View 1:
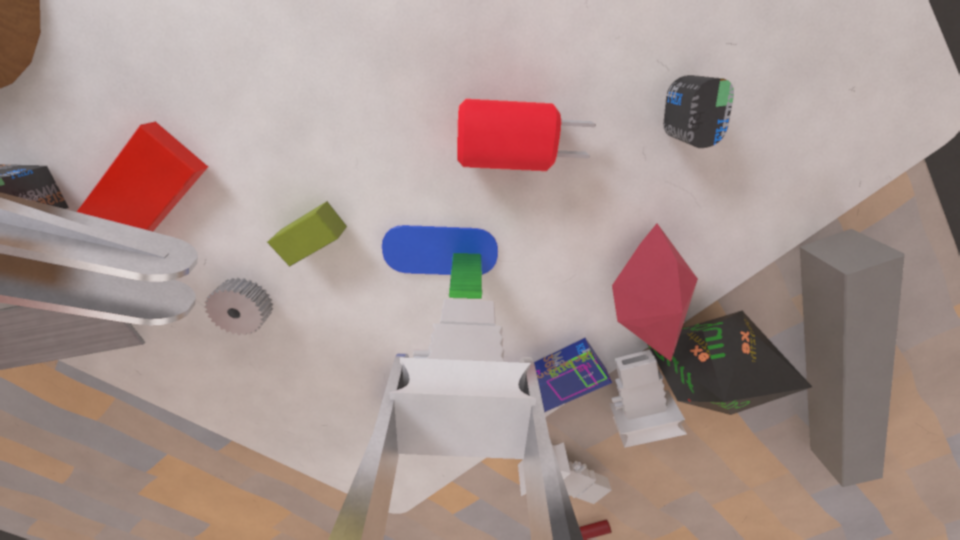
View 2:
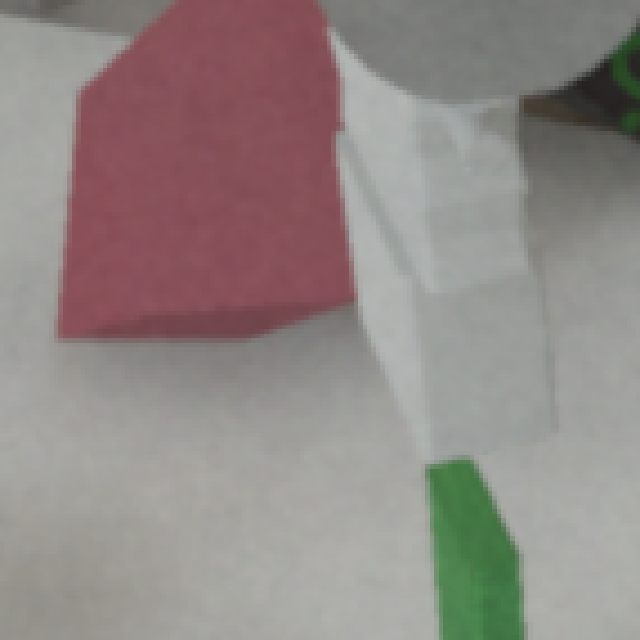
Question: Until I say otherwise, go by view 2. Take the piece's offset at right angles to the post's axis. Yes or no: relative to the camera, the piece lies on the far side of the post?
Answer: Yes
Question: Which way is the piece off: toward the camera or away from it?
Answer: Away from the camera, 1.6 mm.
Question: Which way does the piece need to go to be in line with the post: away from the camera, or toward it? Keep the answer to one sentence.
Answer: It needs to go toward the camera.
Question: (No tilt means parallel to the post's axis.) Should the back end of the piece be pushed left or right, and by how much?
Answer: Right, 2°
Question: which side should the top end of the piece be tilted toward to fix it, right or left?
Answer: right
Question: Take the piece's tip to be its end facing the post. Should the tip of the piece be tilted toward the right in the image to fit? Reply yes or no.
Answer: no
